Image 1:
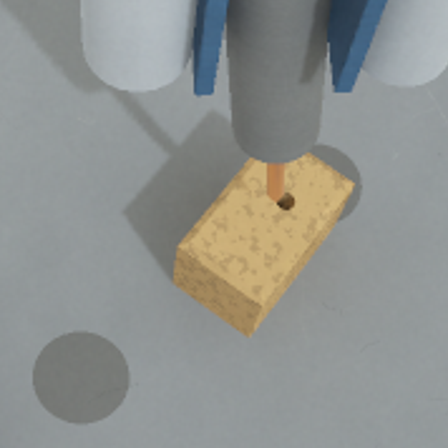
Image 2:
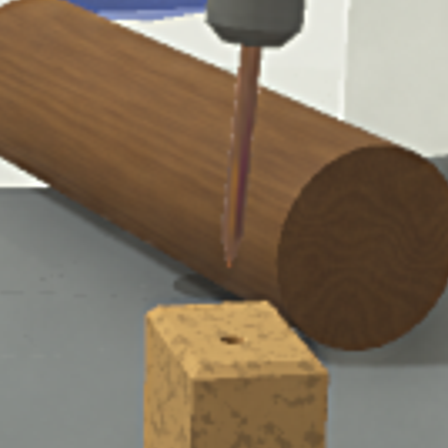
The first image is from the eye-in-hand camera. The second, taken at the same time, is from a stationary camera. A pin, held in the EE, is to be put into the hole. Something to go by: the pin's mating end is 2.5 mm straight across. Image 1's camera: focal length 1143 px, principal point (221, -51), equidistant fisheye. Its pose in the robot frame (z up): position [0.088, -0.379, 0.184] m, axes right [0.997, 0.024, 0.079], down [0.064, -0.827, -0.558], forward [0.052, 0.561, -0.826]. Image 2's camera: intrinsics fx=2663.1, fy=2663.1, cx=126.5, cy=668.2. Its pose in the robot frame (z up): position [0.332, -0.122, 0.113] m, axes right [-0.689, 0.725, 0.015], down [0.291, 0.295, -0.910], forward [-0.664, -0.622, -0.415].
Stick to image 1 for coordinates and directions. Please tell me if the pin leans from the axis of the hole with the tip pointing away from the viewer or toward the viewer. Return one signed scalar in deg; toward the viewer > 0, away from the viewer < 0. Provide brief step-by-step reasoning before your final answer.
If it were straight, the pin would be seen about 23° from end-on
It's seen about 21° from end-on
Its back end leans 23 - 21 = 2° toward the viewer, so its tip points away from the viewer
Final answer: -2

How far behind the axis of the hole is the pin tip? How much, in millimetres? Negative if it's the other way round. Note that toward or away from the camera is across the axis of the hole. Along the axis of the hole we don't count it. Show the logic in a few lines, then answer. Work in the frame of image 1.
Image 1: tip at (275, 201), hole at (285, 201)
Image 2: tip at (229, 266), hole at (232, 340)
Let g be the gap along the axis, d the offset away from image 1's camera, and s the offset to the right in image 1
s ≈ -1.5 mm
In image 1 it looks -0.5 mm out along the axis: 0.39 g + 0.92 d + 0.01 s = -0.5
In image 2 it looks 8.4 mm out along the axis: 0.95 g - 0.26 d - 0.16 s = 8.4
Solving: g = 7.6 mm, d = -3.7 mm
Final answer: -3.7

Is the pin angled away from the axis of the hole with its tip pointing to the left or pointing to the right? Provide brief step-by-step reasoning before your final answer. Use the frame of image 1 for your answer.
Tip at (275, 201)
50 mm back along its center line: (276, 35)
If it were straight, that would be at (330, 33)
The difference has a component of 50.3 px to the left
At about 9.26 px/mm, that's 50.3 / 9.26 = 5.4 mm
Its back end leans asin(5.4 / 50) = 6° that way, so its tip points to the right
Final answer: Right

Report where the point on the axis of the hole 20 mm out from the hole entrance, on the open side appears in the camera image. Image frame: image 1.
(304, 149)

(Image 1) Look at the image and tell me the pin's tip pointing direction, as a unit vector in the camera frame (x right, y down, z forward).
[0.04, 0.55, 0.83]

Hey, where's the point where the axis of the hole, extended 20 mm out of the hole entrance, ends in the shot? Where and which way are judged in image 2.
(238, 168)

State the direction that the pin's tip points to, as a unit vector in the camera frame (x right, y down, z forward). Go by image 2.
[-0.09, 0.94, 0.33]

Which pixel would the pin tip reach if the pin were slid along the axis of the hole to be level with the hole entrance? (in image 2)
(227, 329)

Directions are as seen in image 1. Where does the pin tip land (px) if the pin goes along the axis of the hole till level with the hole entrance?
(269, 219)

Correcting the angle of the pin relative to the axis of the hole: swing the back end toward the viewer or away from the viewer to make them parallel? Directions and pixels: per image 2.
Toward

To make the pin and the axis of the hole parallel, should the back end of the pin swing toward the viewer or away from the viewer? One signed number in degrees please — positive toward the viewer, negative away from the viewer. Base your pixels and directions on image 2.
5
